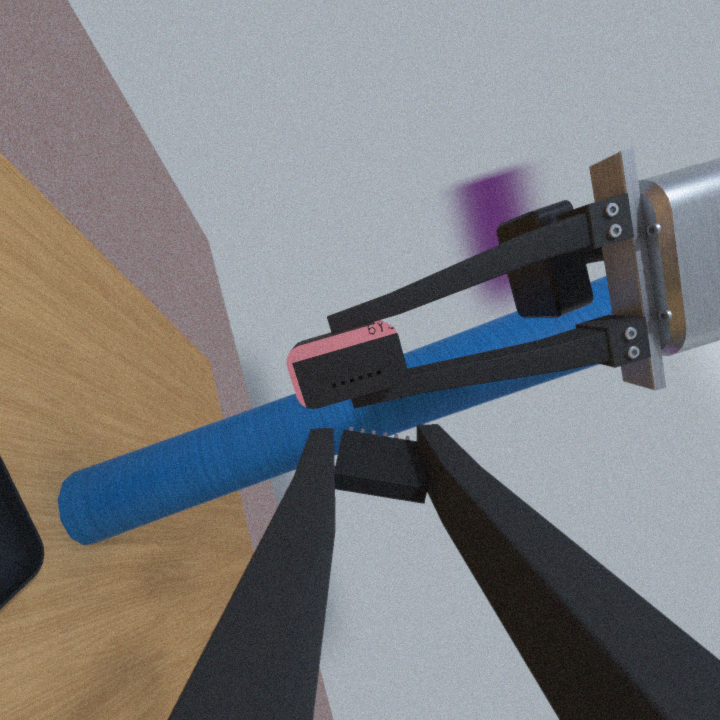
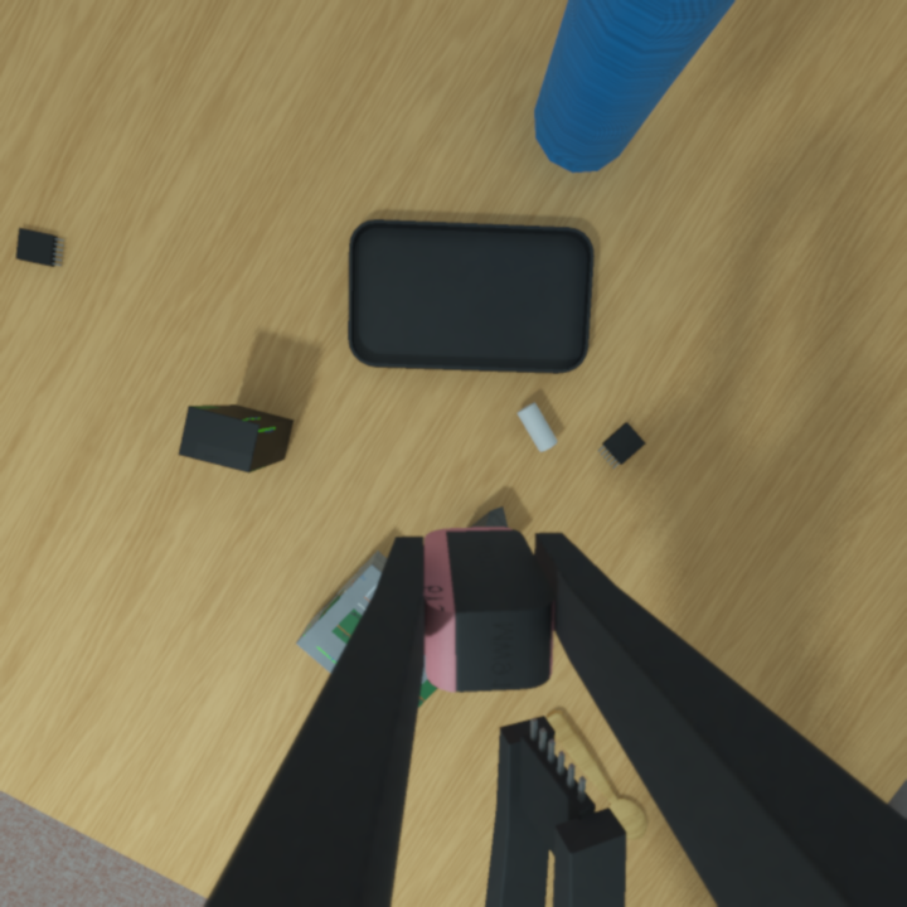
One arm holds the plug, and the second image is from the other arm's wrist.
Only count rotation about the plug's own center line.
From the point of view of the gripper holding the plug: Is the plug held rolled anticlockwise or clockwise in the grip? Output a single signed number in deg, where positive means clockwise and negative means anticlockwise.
+9
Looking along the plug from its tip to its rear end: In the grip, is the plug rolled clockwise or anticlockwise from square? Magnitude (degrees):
Anticlockwise, 9°
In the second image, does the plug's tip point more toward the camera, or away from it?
Toward
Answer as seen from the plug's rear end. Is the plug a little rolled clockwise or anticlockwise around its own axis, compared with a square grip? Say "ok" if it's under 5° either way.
Clockwise
